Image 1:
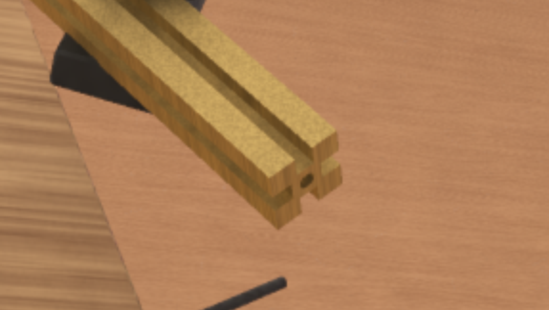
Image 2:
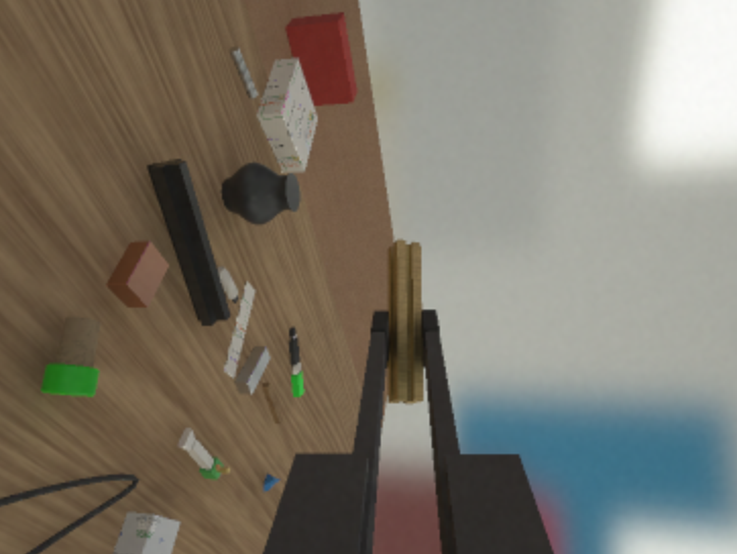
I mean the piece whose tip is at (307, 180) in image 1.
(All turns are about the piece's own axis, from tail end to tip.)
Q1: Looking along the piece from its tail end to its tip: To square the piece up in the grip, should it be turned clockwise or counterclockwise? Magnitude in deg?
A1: 24 deg counterclockwise

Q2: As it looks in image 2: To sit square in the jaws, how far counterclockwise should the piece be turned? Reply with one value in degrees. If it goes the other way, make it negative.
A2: +24
